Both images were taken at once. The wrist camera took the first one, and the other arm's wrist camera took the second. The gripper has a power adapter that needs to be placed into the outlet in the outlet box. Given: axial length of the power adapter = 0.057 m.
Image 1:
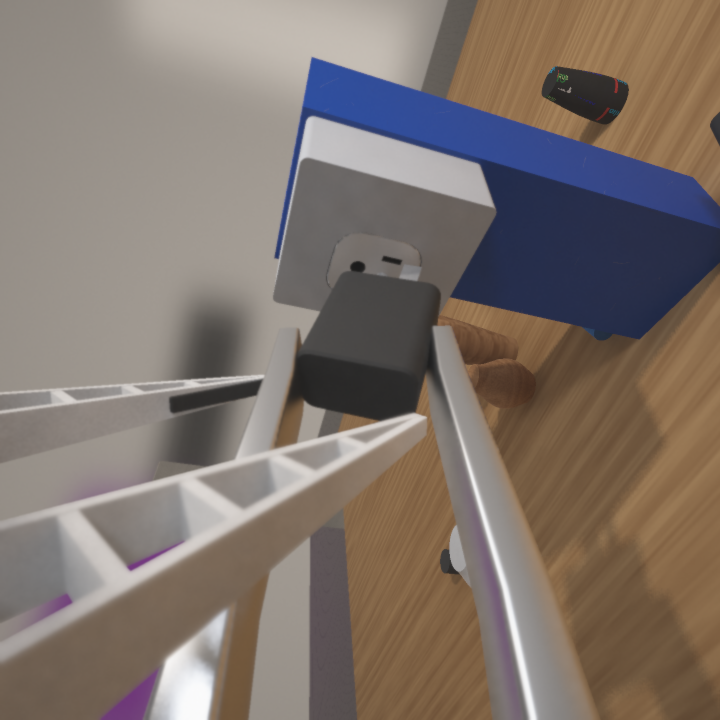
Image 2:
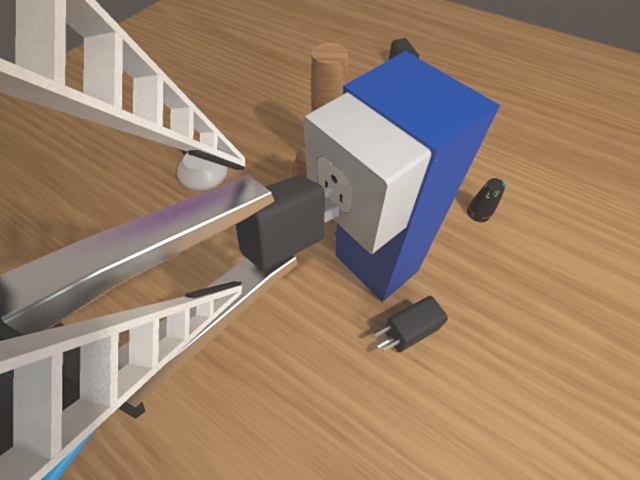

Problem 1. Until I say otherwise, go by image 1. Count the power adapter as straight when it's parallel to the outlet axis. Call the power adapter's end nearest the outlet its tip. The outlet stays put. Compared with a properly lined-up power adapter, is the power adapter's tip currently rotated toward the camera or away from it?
The tip is rotated 6° away from the camera.

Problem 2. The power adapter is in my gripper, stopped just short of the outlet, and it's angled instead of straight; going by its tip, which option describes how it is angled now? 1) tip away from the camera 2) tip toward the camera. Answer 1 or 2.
1

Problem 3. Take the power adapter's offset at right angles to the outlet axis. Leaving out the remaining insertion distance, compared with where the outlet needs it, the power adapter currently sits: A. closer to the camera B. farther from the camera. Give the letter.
B

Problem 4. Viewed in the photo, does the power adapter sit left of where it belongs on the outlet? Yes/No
No

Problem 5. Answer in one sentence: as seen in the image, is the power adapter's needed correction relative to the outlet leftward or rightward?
Its needed correction is leftward.

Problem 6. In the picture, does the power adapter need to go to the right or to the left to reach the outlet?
It needs to go to the left.

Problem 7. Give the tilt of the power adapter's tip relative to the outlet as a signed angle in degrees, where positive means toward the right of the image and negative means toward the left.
+15°

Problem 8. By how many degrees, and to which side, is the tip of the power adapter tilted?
15° to the right

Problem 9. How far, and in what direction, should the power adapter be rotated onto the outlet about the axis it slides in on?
17 degrees clockwise

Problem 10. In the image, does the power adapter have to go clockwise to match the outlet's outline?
Yes.
